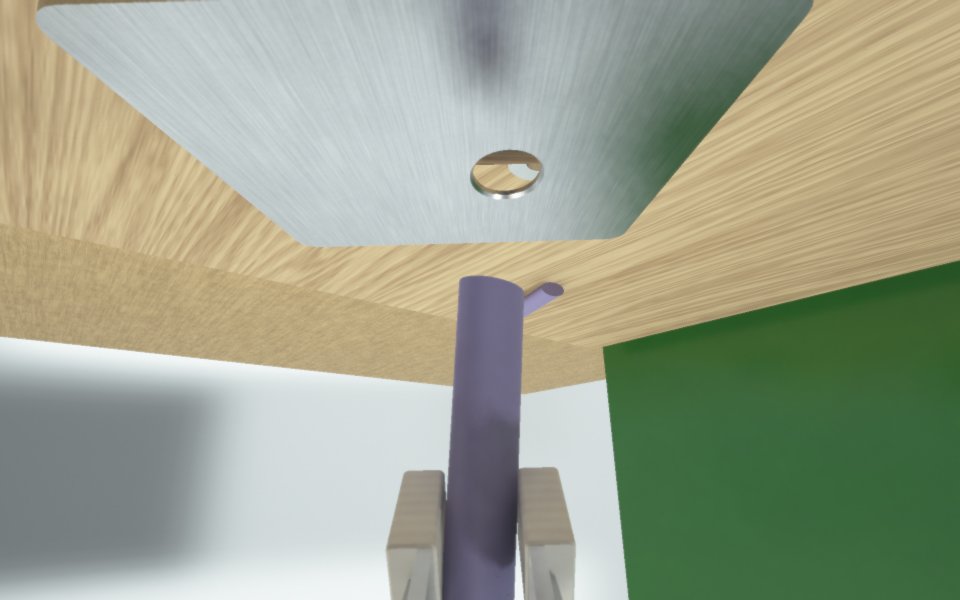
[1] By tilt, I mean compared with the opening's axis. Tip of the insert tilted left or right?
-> Right
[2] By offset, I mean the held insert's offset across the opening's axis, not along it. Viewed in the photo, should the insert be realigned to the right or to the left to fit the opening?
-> Right
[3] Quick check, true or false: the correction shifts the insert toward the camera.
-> False
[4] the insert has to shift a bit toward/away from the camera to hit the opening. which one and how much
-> away, 2 mm
